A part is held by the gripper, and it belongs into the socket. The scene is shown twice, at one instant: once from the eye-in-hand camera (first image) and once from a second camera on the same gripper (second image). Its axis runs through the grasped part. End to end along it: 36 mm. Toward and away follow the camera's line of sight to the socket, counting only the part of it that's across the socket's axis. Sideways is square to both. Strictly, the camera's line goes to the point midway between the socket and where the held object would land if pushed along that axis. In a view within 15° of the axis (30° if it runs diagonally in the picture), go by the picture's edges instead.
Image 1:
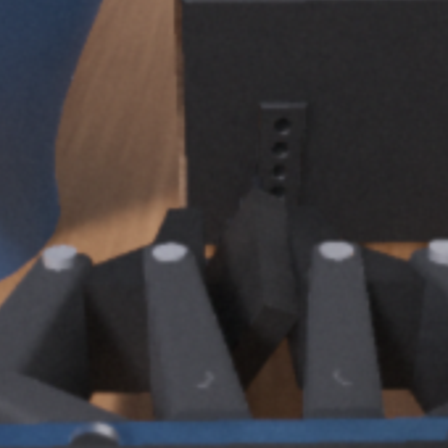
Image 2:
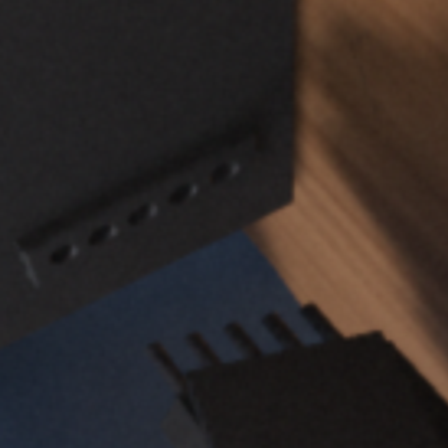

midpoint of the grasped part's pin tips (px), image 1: (232, 221)
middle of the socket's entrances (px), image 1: (279, 171)
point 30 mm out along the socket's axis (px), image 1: (295, 273)
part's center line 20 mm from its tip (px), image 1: (237, 296)
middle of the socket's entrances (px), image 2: (142, 214)
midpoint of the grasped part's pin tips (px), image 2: (230, 327)
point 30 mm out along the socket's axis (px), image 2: (311, 428)
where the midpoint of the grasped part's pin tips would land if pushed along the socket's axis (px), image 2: (167, 247)
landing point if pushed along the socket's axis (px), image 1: (229, 182)
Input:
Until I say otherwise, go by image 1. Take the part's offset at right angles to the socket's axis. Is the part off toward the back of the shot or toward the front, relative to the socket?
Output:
Toward the back
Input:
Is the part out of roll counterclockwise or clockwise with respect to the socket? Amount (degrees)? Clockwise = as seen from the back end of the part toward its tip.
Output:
25° clockwise
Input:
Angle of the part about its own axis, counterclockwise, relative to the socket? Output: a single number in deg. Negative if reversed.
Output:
-25
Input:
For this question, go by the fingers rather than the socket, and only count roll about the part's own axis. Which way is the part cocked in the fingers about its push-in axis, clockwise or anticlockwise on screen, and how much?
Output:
clockwise, 25°
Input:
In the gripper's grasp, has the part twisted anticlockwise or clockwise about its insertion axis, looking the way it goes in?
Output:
Clockwise
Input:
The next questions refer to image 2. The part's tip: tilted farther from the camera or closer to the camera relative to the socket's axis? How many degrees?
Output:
0°
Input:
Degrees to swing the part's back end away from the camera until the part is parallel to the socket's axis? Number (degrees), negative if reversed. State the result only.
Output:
0
